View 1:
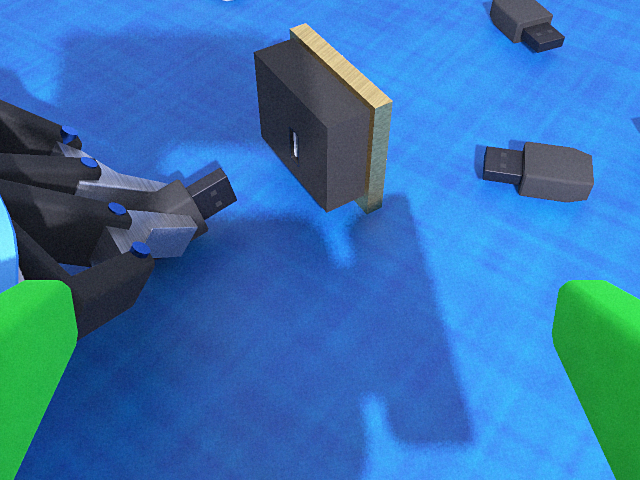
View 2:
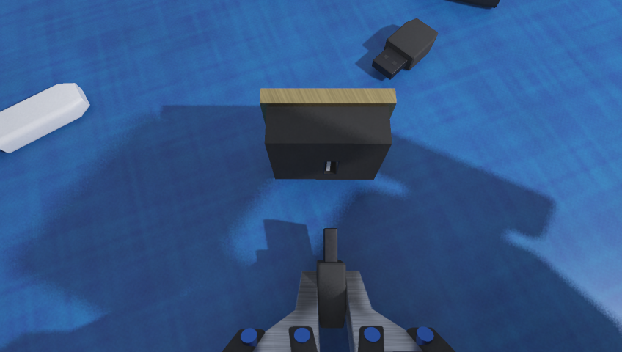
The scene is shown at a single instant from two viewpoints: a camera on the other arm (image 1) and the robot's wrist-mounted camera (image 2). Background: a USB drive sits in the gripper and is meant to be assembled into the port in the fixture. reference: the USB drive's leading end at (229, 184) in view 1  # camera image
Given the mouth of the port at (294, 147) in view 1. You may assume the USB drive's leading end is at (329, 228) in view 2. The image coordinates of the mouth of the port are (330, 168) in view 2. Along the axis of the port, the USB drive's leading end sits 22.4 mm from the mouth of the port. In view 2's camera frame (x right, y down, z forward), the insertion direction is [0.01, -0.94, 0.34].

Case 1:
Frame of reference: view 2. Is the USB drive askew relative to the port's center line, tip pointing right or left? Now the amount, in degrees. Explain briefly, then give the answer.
Tip at (329, 228)
30 mm back along its center line: (330, 313)
If it were straight, that would be at (330, 315)
The difference has a component of 0.2 px left
At about 2.88 px/mm, that's 0.2 / 2.88 = 0.1 mm
Its back end leans asin(0.1 / 30) = 0° that way
Final answer: 0°

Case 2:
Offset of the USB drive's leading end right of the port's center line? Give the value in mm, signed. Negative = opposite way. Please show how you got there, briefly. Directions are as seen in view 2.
Tip at (329, 228), port at (330, 168)
Gap along the axis ≈ 22.4 mm
Pushed straight in, it lands at (329, 172)
Its miss has a component of 1.9 px left
Scale that way ≈ 2.59 px/mm
Offset = 1.9 / 2.59 = 0.7 mm
Final answer: -0.7

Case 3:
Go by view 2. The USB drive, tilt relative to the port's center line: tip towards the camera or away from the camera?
Towards

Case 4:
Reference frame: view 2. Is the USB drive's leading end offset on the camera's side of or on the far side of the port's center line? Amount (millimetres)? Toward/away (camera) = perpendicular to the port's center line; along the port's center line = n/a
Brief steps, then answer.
View 2: tip at (329, 228), port at (330, 168)
View 1: tip at (229, 184), port at (294, 147)
Let g be the gap along the axis, d the offset away from view 2's camera, and s the offset to the right in view 2
s ≈ -0.7 mm
In view 2 it looks 22.4 mm out along the axis: 0.92 g + 0.38 d = 22.4
In view 1 it looks 2.7 mm across the axis (down is positive): 0.74 d + 0.68 s = 2.7
Solving: g = 22.6 mm, d = 4.3 mm
Final answer: 4.3 mm to the far side
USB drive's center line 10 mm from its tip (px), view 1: (200, 201)
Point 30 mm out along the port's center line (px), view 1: (204, 184)
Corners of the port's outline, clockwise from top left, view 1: (289, 127), (297, 136), (298, 166), (291, 157)
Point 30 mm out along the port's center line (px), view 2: (332, 247)
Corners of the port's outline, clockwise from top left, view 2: (325, 161), (338, 161), (335, 173), (324, 173)
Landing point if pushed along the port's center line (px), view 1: (293, 156)

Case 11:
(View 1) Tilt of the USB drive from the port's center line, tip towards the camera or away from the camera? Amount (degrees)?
8° towards
